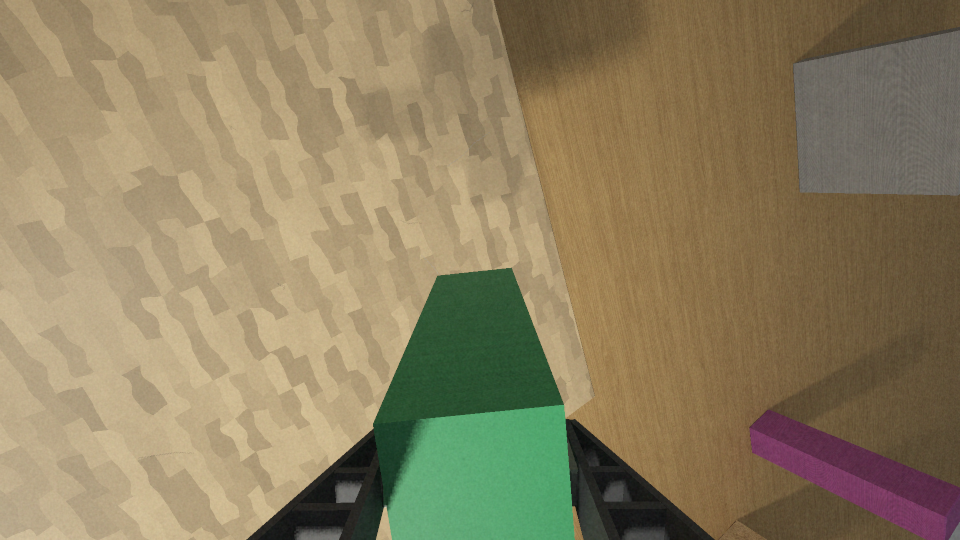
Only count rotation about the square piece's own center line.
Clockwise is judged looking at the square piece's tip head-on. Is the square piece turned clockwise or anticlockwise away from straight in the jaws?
clockwise
